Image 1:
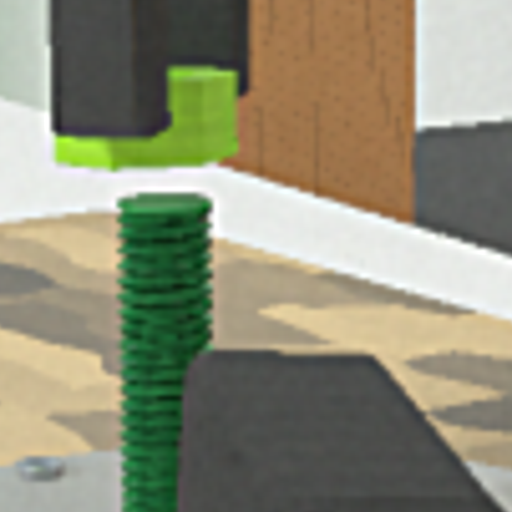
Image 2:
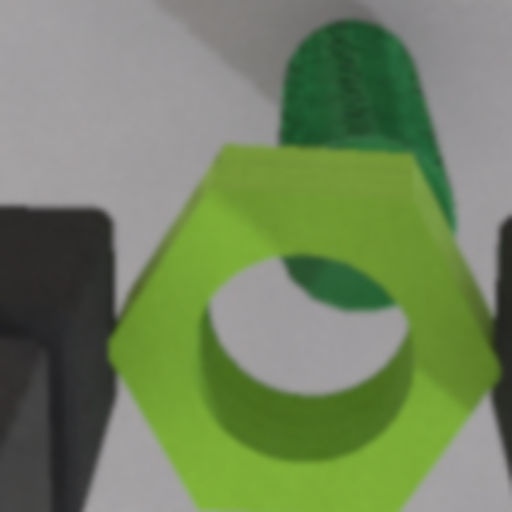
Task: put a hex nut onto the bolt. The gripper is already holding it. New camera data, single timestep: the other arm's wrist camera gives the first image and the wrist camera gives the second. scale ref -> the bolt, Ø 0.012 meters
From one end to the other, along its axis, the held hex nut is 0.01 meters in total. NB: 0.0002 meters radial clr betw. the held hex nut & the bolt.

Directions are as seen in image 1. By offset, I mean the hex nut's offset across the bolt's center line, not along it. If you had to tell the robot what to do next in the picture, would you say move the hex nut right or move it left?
I'd say move it right.

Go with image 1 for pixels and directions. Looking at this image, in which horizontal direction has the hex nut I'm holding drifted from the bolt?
To the left.

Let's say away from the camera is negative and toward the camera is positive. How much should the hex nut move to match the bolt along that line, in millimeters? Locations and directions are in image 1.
+4.4 mm
